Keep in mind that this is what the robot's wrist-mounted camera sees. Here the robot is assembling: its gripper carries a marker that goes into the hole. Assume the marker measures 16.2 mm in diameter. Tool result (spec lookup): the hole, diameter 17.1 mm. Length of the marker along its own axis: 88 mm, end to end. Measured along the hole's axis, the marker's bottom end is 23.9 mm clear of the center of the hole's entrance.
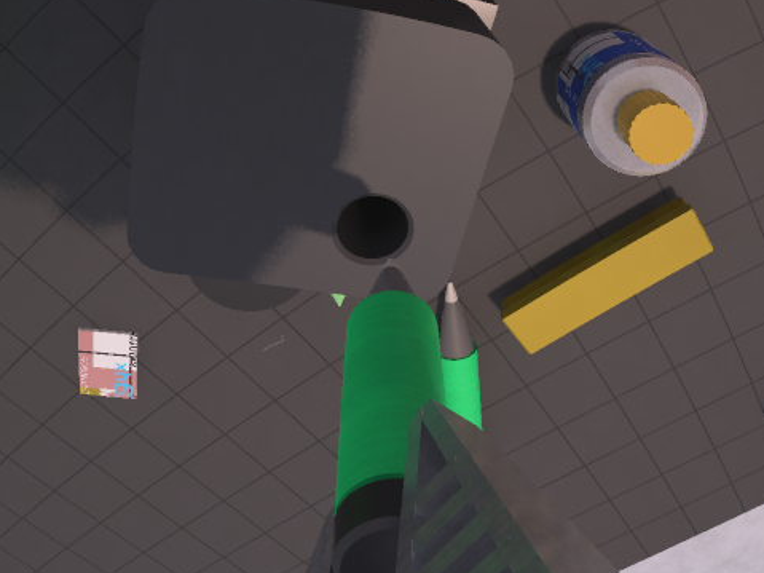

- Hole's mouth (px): [372, 230]
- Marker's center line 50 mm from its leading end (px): [393, 394]
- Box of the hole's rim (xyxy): [336, 198, 408, 261]
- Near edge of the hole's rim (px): [369, 198]
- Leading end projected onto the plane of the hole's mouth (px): [386, 214]
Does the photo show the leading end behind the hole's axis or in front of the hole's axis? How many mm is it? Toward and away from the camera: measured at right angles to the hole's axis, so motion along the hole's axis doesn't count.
In front, 4 mm
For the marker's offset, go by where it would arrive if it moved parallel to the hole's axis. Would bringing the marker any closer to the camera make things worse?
Yes
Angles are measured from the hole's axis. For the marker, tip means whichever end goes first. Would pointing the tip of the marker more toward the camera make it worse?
No
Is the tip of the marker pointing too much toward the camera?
No
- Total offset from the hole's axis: 5 mm
